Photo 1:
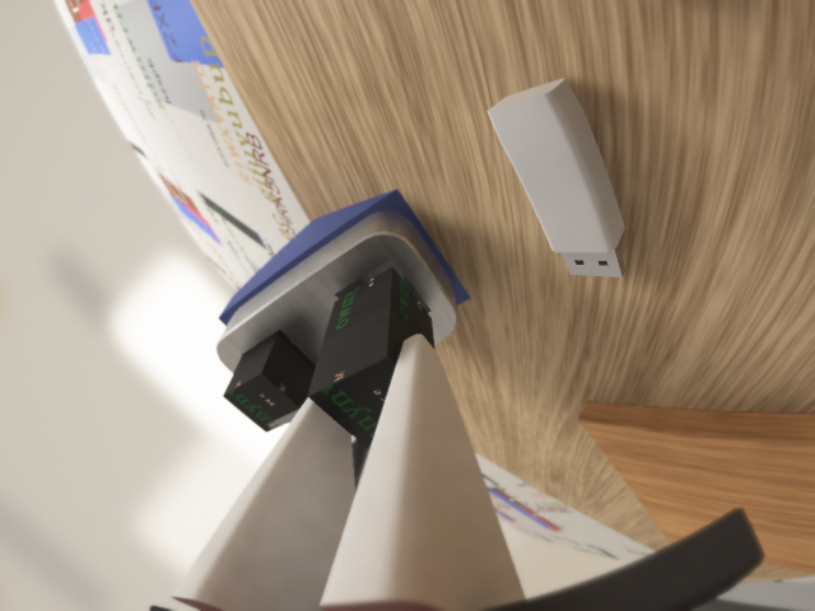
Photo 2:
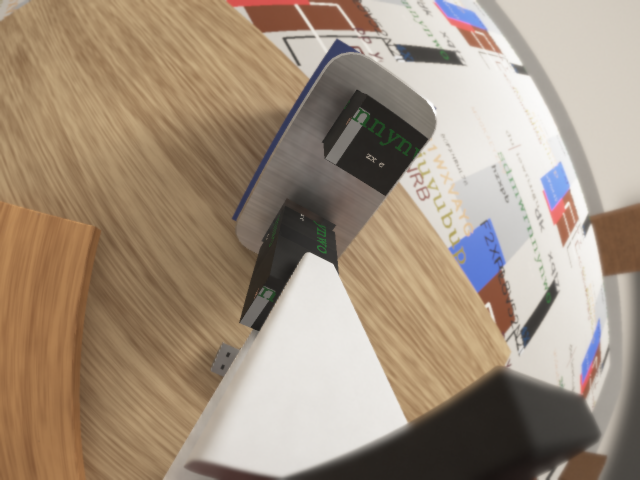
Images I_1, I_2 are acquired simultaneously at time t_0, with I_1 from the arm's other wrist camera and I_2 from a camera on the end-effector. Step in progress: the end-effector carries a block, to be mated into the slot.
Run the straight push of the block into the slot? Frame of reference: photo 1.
Yes. It's lined up and straight, so slide it straight in.
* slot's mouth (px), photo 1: [383, 302]
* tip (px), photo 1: [383, 310]
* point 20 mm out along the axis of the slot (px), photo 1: [379, 341]
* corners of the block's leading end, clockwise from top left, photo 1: [334, 301], [392, 266], [431, 318], [375, 348]
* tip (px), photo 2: [296, 239]
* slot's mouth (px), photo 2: [297, 233]
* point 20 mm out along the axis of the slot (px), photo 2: [294, 262]
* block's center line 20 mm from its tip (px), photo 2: [292, 271]
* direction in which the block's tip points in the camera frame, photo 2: [0.00, -0.54, 0.84]
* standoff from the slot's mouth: 4.5 mm
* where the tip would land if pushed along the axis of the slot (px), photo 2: [297, 233]
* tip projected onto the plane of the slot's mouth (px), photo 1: [384, 302]
